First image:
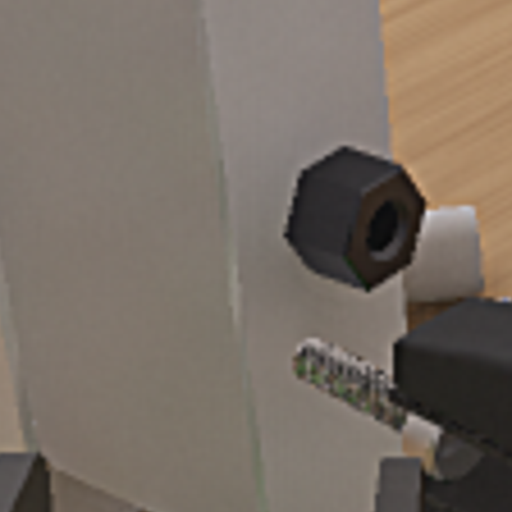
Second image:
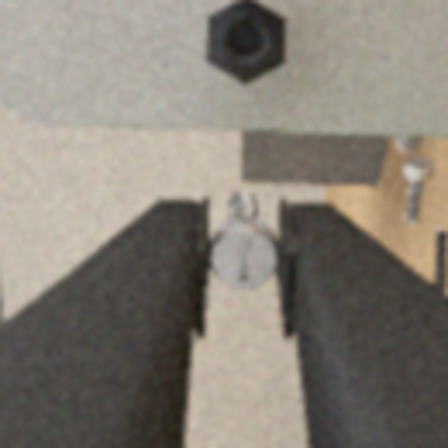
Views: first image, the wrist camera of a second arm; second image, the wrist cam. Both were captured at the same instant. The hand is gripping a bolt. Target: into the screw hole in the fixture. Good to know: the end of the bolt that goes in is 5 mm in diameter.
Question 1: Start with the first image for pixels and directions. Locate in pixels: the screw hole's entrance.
[388, 229]

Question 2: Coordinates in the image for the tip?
[308, 357]

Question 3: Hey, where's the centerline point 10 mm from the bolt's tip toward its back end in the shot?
[373, 391]

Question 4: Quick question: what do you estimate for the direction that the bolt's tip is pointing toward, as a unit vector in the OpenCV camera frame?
[-0.73, -0.36, 0.58]

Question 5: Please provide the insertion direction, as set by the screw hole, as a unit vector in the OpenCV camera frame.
[-0.80, -0.29, 0.53]

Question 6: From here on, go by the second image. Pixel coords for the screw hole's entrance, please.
[246, 40]

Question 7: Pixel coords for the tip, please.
[242, 204]

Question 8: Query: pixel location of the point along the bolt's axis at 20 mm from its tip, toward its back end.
[243, 250]

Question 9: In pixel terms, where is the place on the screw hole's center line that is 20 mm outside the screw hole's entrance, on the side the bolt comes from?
[244, 42]

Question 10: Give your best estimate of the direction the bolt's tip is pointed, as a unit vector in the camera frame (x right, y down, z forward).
[-0.01, -0.32, 0.95]

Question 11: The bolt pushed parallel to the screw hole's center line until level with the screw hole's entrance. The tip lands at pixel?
[243, 191]

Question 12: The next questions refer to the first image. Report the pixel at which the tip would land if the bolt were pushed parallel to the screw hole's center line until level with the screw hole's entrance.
[237, 329]

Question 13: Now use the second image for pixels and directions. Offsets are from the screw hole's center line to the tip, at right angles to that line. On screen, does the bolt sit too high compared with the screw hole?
No

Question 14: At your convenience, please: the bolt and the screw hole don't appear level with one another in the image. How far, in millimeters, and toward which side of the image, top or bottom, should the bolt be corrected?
Toward the top, 26 mm

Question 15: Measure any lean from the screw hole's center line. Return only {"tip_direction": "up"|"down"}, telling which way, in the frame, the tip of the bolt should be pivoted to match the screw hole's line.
{"tip_direction": "down"}

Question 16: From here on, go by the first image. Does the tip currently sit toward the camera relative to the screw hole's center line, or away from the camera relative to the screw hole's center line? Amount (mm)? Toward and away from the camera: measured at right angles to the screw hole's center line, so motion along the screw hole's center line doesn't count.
toward, 20 mm
